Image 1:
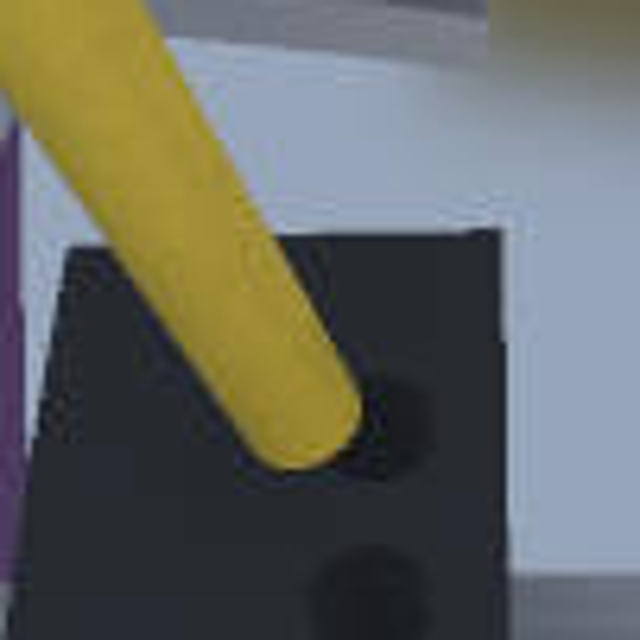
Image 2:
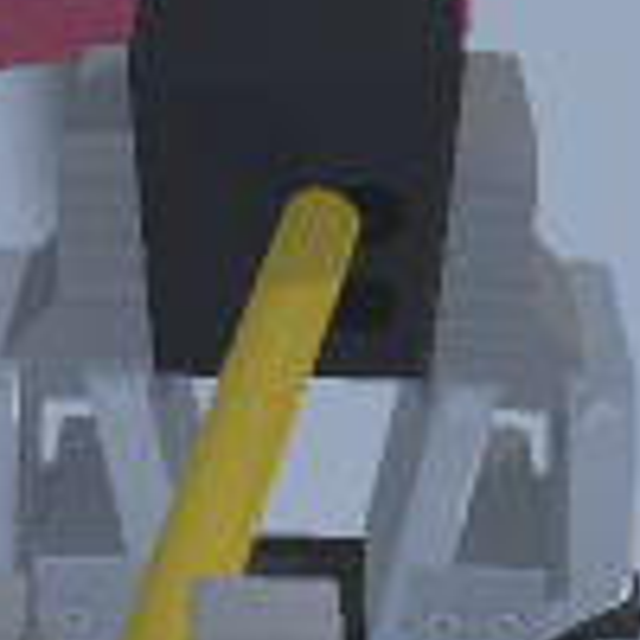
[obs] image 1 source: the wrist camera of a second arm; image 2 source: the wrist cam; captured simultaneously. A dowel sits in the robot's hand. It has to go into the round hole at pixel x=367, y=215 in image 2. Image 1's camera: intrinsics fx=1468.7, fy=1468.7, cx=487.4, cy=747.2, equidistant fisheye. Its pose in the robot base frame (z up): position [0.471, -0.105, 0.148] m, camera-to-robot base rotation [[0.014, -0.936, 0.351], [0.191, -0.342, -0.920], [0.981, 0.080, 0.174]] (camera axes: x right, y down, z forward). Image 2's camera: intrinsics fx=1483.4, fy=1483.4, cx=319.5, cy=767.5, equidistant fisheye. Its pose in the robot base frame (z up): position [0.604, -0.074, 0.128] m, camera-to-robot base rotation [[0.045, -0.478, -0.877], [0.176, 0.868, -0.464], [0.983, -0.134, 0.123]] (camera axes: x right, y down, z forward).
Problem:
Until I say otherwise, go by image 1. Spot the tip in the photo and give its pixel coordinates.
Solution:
(303, 416)
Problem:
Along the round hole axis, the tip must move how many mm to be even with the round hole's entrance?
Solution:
0.9 mm
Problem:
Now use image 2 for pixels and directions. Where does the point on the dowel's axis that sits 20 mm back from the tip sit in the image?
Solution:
(265, 373)
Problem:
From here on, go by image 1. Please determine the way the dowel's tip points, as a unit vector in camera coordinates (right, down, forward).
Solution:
[0.22, 0.33, 0.92]
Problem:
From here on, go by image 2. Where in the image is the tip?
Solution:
(322, 219)
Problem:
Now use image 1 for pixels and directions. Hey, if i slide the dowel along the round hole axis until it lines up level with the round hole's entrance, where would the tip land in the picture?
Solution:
(304, 425)
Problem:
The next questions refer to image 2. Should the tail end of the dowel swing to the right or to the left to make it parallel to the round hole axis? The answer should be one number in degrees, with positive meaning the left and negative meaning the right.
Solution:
-13
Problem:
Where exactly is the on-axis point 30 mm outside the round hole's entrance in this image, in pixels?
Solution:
(369, 465)
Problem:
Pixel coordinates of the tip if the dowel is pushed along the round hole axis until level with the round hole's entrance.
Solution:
(322, 212)
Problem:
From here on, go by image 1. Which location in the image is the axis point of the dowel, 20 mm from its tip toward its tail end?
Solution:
(163, 193)
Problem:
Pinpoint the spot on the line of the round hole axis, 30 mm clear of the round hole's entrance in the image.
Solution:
(326, 29)
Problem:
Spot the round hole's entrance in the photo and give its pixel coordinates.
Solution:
(374, 427)
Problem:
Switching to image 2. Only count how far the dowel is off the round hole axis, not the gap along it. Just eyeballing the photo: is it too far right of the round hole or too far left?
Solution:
It's too far left.
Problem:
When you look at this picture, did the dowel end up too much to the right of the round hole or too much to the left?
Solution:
left
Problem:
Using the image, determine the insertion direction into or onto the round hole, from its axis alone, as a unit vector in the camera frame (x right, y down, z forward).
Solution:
[0.02, -0.88, 0.48]
